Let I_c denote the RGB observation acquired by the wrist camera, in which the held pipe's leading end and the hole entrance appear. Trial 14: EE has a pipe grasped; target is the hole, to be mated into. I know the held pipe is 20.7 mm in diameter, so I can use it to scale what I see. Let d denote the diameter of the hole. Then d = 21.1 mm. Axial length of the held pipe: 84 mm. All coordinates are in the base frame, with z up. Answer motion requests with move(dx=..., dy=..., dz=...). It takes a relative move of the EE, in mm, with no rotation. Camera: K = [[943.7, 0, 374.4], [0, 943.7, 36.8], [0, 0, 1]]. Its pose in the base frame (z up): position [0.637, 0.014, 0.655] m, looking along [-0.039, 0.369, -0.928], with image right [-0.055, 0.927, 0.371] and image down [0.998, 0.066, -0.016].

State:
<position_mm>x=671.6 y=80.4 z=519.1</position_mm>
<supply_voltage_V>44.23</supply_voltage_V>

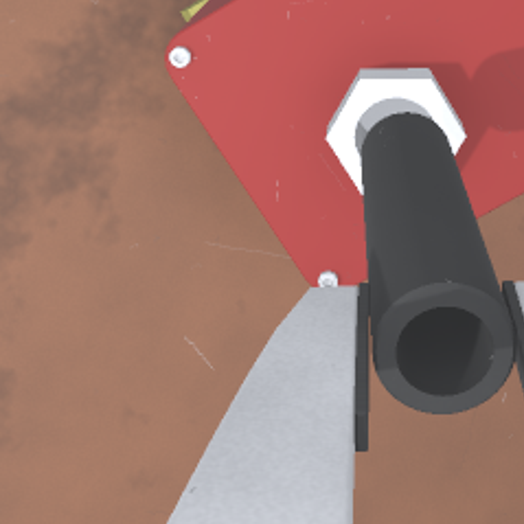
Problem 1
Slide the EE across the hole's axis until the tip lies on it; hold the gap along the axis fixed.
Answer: move(dx=3.8, dy=-1.1, dz=-1.5)
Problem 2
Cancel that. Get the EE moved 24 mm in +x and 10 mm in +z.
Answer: move(dx=24.0, dy=0.0, dz=10.0)
